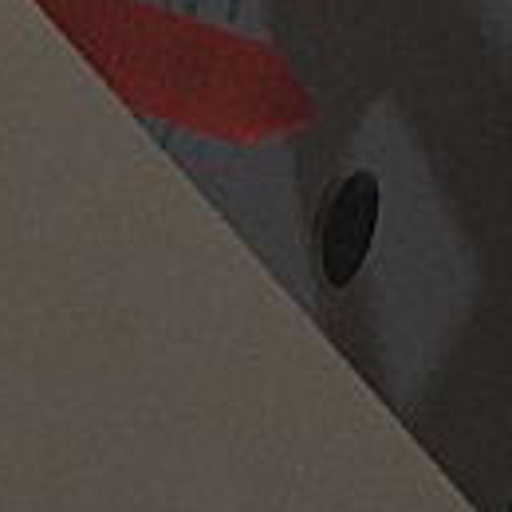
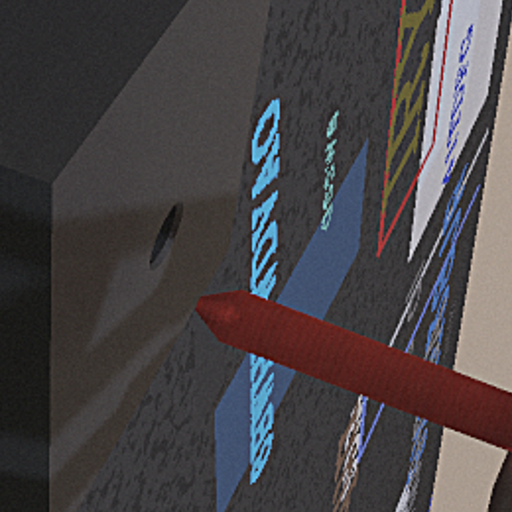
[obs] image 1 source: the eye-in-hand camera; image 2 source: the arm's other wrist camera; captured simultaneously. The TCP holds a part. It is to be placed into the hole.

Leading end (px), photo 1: (308, 112)
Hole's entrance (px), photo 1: (343, 224)
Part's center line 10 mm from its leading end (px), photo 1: (107, 45)
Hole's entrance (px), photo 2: (166, 235)
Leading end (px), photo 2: (198, 303)
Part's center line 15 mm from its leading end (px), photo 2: (371, 369)
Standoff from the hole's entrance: 4 mm
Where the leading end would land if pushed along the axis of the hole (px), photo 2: (150, 285)
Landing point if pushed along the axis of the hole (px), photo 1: (389, 142)
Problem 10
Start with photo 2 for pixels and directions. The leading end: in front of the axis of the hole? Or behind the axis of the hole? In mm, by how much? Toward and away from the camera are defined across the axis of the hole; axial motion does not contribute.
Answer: 2 mm behind
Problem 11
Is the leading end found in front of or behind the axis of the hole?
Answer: Behind
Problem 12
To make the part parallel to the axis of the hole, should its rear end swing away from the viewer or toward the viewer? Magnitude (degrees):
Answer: 3° away
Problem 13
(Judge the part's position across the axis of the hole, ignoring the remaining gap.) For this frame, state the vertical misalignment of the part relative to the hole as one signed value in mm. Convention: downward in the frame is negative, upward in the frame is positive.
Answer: -4 mm
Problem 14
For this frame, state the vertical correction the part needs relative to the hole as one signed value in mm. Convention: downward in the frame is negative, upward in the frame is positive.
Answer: +4 mm
